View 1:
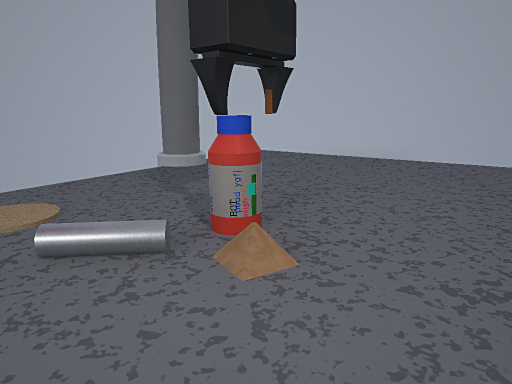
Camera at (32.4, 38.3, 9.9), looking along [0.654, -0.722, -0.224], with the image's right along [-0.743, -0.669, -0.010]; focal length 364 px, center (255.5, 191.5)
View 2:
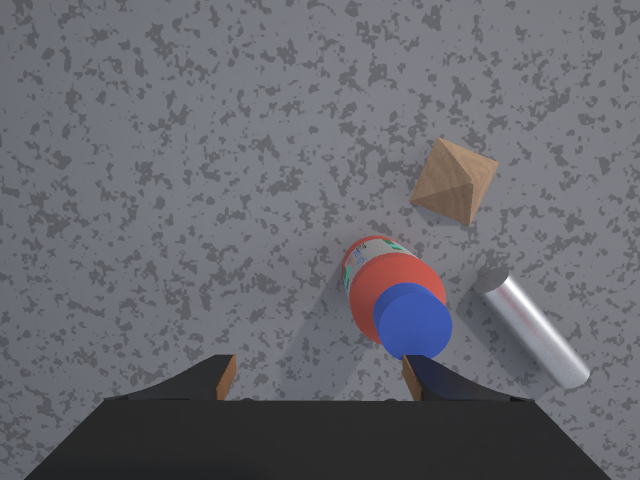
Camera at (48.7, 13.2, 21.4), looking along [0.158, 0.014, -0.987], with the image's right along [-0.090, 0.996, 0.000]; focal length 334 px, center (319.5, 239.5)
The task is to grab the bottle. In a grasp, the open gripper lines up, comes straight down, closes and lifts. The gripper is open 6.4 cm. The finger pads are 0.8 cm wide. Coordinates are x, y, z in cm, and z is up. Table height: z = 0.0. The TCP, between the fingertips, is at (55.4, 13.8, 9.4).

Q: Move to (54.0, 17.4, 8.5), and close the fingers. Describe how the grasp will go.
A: It's held firmly, and lifts cleanly.

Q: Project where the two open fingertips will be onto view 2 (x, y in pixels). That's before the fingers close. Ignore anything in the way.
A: (333, 327) and (490, 328)

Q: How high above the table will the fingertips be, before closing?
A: 8.5 cm

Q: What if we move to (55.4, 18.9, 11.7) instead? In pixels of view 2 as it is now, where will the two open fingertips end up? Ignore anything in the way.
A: (377, 413) and (577, 414)

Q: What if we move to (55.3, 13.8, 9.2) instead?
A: (238, 356) and (401, 357)
